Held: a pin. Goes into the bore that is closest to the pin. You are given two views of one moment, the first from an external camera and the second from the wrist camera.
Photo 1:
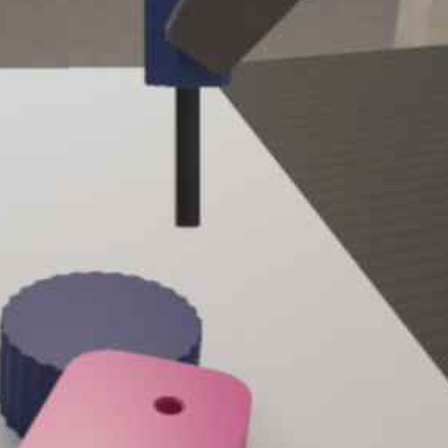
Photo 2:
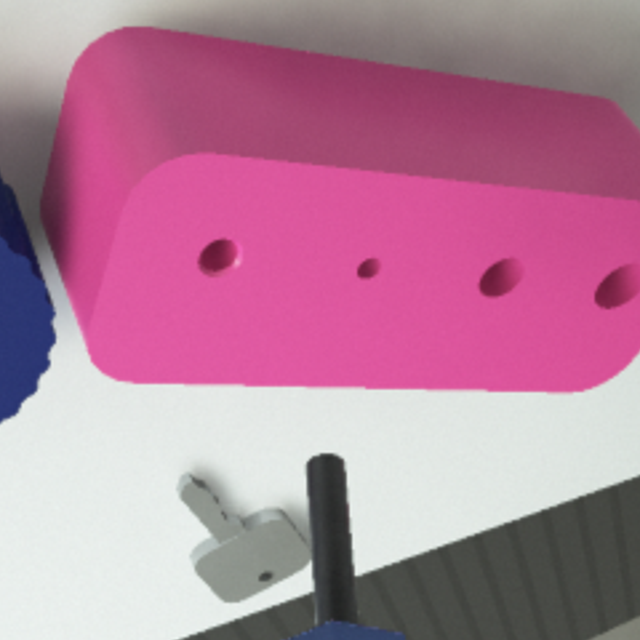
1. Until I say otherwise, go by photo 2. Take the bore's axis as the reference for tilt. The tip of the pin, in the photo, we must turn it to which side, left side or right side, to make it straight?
left
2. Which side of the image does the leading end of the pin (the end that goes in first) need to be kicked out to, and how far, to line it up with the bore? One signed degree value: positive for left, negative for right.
17°
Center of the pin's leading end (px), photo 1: [187, 225]
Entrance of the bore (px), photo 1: [169, 405]
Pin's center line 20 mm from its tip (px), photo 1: [187, 126]
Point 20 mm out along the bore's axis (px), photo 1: [176, 323]
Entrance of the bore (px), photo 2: [220, 258]
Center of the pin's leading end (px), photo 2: [325, 465]
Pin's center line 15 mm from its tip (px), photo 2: [332, 562]
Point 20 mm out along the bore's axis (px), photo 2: [263, 348]
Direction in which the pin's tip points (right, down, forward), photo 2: [-0.02, -0.85, 0.53]
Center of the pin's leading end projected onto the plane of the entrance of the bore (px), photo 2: [224, 255]
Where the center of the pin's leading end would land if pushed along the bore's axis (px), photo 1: [171, 407]
